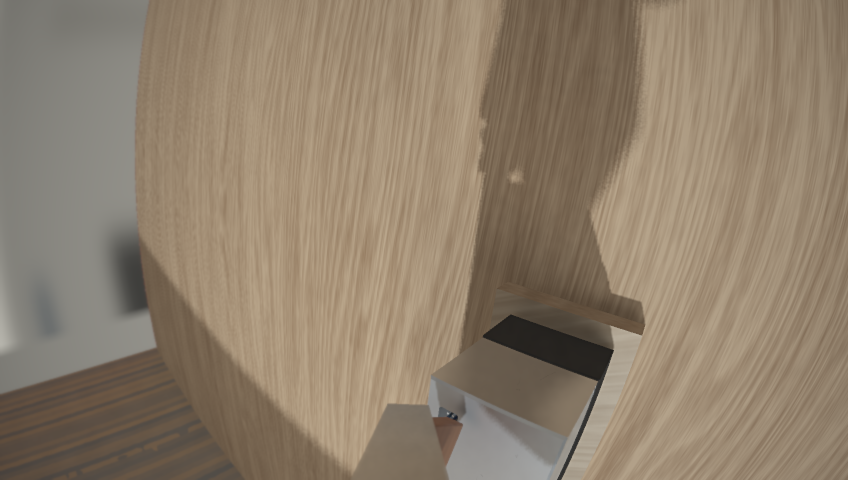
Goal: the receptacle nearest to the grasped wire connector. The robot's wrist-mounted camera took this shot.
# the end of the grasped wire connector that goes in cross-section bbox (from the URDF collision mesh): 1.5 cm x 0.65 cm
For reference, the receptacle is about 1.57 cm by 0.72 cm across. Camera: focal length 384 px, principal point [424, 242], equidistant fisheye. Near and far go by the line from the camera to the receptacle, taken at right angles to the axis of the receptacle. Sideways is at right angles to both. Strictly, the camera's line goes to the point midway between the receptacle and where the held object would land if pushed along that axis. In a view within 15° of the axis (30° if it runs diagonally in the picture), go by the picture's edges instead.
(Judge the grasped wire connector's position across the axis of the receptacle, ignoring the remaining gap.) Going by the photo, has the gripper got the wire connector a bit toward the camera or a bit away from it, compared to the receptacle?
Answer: A bit toward the camera, 4 mm.

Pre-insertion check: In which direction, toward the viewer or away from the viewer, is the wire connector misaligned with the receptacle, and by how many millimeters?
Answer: Toward the viewer, 4 mm

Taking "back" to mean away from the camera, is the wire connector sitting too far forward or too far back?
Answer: too far forward

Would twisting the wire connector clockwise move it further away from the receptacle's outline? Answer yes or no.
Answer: No

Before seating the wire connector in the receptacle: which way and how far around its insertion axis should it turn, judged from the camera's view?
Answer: clockwise 4°

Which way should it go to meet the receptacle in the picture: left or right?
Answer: Left

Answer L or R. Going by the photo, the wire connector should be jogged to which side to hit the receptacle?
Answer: L

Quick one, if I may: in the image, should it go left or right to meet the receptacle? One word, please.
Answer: left

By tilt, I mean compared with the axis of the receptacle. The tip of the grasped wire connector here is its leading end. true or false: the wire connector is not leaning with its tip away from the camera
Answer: false

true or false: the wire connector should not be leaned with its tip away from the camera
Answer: true

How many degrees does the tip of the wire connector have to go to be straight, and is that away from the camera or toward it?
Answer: 30°, toward the camera
